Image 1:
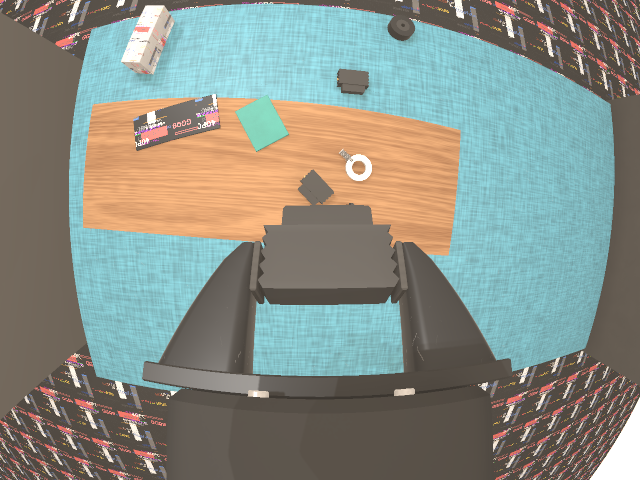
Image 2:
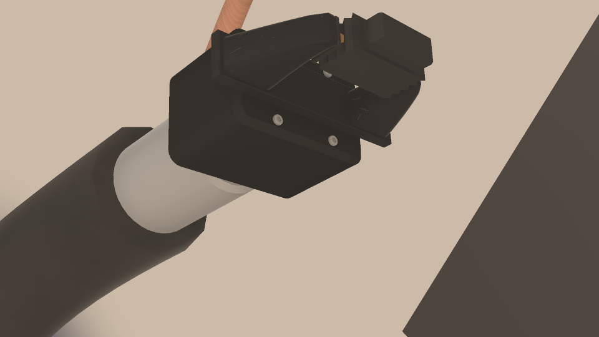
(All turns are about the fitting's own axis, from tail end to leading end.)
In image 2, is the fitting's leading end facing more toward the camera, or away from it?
Toward
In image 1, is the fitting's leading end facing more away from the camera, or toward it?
Away
